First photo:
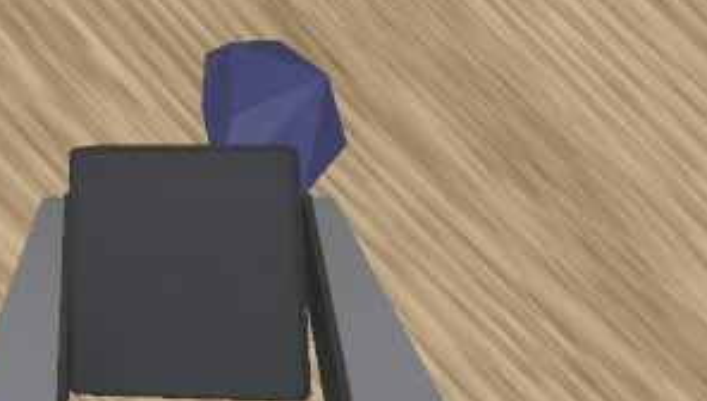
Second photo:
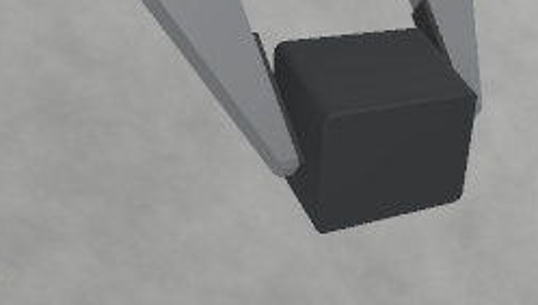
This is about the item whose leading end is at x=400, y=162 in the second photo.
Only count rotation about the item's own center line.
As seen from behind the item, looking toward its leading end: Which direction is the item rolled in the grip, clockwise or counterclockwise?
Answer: Counterclockwise
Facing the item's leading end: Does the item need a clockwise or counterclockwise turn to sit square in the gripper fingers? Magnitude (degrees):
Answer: Counterclockwise, 8 degrees
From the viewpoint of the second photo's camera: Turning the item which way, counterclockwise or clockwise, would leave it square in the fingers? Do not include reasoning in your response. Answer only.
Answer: Counterclockwise
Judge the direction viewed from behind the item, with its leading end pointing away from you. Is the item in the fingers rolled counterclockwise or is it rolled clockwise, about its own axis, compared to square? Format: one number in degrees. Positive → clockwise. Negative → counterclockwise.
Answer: -8
